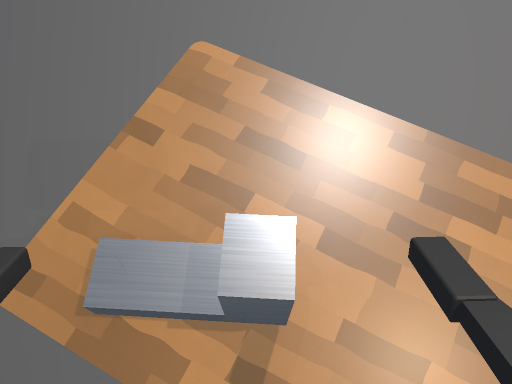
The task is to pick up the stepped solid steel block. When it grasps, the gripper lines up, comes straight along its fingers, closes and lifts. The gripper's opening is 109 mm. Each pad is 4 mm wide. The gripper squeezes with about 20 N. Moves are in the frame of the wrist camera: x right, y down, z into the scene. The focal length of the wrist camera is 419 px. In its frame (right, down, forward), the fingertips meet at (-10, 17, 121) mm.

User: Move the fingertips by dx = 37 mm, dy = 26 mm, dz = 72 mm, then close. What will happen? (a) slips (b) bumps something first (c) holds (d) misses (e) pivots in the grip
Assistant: c

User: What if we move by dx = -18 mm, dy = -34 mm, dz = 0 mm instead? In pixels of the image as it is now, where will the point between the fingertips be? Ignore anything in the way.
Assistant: (156, 132)

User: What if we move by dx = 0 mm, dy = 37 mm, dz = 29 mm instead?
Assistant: (226, 344)

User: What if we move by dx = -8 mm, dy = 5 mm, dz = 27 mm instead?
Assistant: (205, 254)

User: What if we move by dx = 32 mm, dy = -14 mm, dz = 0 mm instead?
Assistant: (330, 204)

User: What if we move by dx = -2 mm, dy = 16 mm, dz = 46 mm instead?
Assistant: (223, 275)

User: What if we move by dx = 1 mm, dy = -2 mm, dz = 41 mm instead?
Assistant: (232, 231)

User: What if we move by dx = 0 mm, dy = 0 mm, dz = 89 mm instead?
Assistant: (235, 226)

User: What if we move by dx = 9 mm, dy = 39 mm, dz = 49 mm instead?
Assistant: (251, 330)
